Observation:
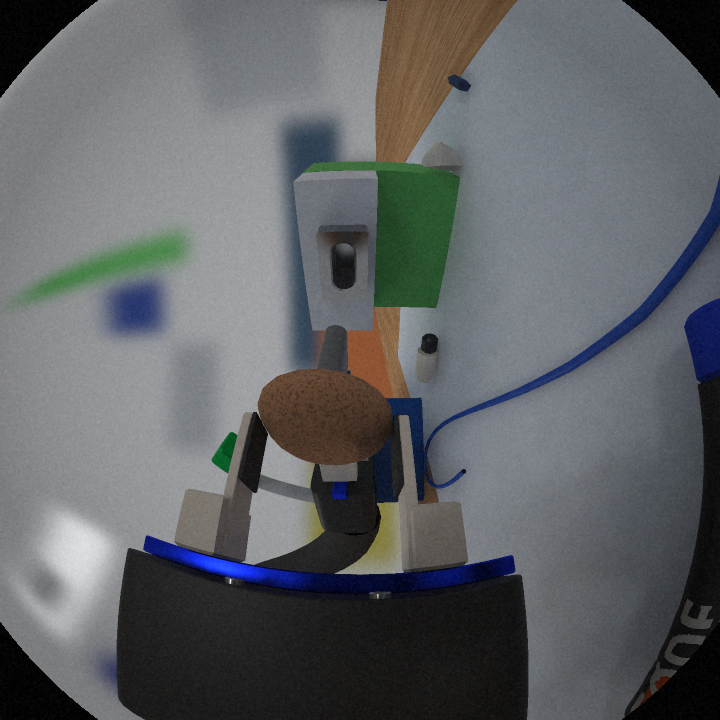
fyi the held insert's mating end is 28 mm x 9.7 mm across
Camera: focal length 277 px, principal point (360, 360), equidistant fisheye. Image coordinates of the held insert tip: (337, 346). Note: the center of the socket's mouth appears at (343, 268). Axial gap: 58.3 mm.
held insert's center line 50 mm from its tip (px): (321, 449)
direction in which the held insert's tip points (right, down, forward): [0.07, -0.75, 0.66]
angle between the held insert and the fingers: 4.7 degrees
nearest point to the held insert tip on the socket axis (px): (337, 333)
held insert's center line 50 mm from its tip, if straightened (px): (330, 449)
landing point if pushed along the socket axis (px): (343, 279)
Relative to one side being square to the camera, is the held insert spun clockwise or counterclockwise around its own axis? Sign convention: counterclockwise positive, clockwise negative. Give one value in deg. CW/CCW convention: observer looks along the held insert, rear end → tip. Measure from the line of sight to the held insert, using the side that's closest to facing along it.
+9.8
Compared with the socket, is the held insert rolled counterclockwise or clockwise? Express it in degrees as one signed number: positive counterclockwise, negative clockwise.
-0.2
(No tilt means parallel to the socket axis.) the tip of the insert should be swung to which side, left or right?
left
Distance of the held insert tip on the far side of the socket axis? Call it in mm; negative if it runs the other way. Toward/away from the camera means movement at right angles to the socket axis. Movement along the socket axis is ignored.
+8.5
